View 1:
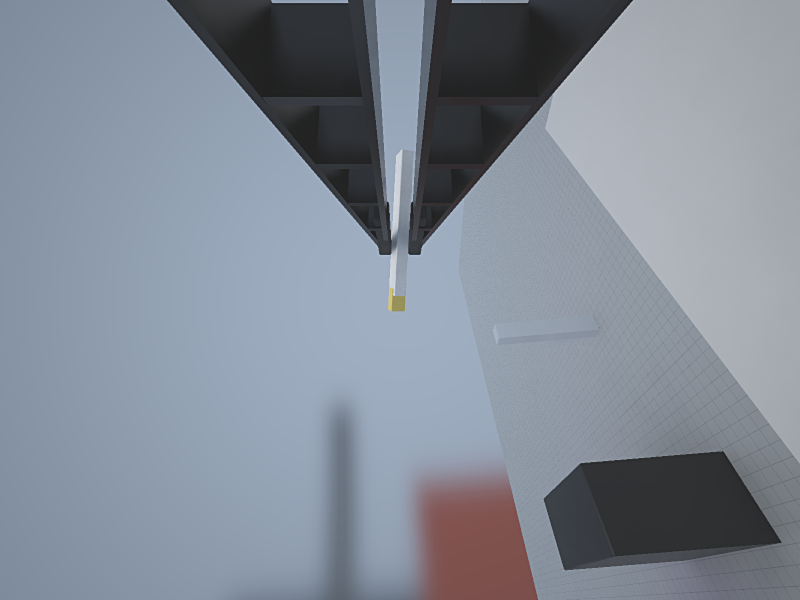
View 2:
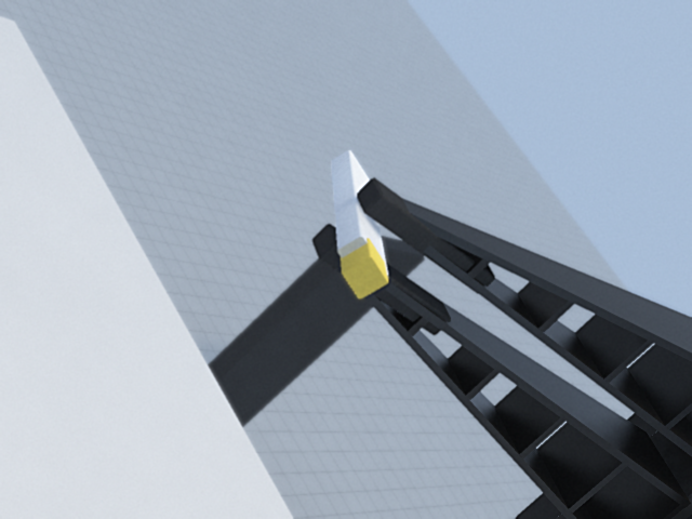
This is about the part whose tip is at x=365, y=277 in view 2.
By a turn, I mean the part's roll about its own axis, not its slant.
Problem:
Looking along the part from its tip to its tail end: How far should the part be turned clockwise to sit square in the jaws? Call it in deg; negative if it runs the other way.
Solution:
-16

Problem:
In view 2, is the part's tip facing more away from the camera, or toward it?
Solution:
Toward

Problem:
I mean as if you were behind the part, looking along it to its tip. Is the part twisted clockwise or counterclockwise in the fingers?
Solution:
Counterclockwise

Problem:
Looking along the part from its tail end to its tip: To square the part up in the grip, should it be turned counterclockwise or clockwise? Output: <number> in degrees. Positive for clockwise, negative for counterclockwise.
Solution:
16

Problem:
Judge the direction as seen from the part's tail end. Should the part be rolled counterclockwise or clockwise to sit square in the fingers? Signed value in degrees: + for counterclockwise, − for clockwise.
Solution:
-16
